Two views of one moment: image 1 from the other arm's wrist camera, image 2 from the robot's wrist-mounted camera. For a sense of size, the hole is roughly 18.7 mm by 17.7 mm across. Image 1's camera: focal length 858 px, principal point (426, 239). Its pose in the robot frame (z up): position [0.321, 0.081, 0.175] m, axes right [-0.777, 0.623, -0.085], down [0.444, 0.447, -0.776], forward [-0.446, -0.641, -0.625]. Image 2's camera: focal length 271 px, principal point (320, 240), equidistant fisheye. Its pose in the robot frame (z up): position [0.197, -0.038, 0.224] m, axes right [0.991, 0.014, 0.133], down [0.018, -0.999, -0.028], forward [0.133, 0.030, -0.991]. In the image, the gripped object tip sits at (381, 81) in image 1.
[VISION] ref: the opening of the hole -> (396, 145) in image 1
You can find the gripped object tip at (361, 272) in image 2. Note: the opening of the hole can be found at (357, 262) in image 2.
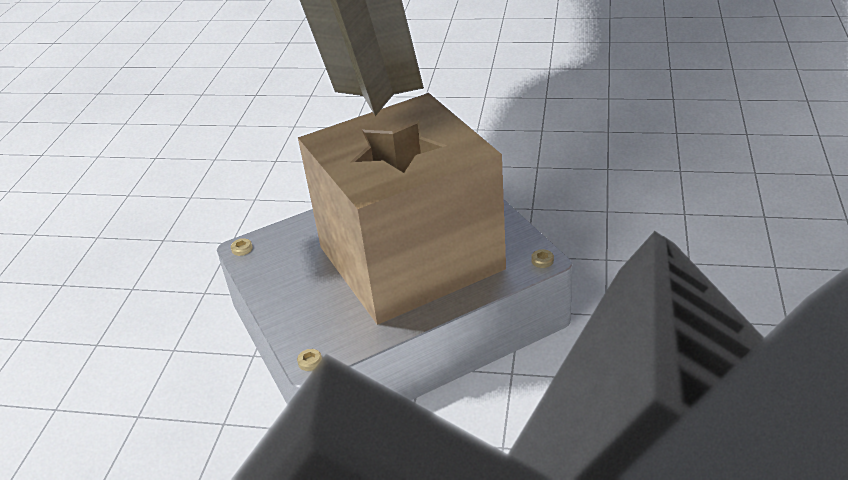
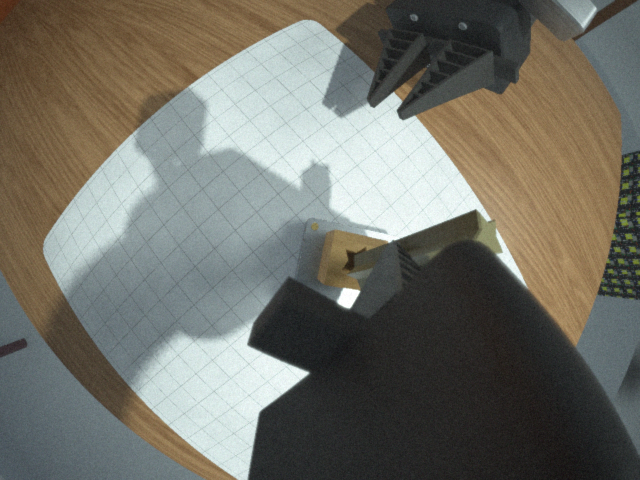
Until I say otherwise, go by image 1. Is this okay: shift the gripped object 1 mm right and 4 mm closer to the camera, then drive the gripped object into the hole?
Not yet. Tilt the gripped object's tail end 6.6 degrees right and 19.3 degrees farther from the camera, pivoting on its leading end. Roll it 17.6 degrees counterclockwise, as seen from its tail end. Then make that move, and push it straight in.
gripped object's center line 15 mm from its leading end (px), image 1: (364, 27)
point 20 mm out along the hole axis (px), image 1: (385, 57)
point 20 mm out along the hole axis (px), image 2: (368, 264)
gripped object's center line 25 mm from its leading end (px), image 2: (392, 264)
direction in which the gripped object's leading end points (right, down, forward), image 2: [-0.40, 0.23, 0.89]
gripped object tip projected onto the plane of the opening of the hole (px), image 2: (355, 270)
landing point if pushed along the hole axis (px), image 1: (388, 135)
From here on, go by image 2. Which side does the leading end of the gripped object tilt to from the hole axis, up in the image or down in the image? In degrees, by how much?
15.8 degrees down
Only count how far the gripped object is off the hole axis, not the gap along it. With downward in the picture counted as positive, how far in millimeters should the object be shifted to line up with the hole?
-4 mm
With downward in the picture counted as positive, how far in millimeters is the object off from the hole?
+4 mm
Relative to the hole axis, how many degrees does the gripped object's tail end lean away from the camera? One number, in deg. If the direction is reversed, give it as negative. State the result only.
13.0
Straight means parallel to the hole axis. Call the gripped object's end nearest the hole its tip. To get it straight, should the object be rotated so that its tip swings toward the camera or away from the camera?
Away from the camera
